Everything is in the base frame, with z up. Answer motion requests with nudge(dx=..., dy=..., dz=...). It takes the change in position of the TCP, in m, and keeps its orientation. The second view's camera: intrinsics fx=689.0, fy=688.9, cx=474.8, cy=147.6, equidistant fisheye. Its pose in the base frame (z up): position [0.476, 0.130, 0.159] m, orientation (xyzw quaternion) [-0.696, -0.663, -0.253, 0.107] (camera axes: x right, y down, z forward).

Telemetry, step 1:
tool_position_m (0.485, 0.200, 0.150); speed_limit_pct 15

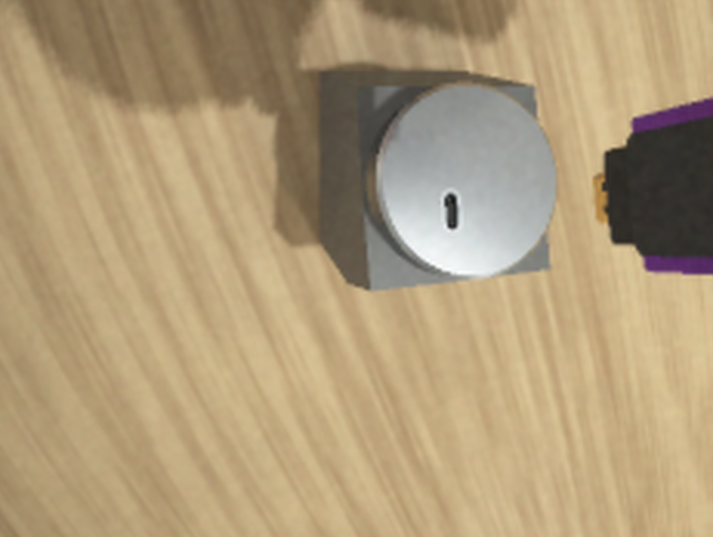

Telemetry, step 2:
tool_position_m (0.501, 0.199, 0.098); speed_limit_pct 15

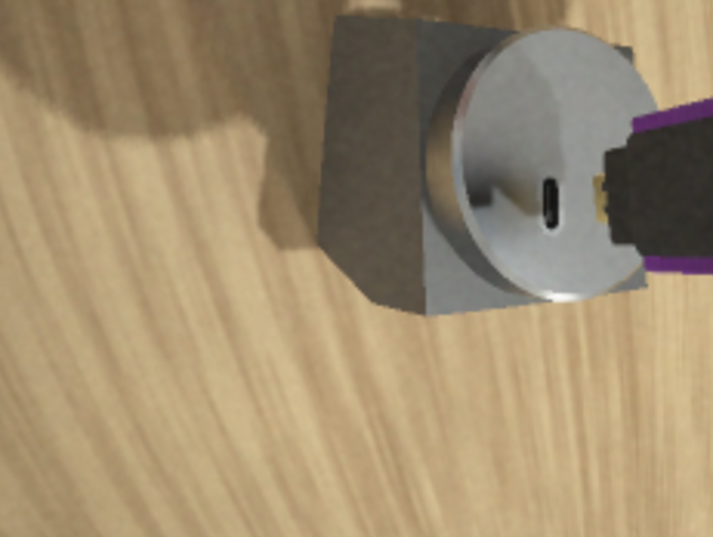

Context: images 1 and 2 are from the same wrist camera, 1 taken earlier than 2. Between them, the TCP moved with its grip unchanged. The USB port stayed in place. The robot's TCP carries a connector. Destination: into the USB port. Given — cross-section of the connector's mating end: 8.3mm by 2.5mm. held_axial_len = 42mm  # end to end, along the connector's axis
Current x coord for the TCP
0.501

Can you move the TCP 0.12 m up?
nudge(dx=0.000, dy=0.000, dz=0.120)
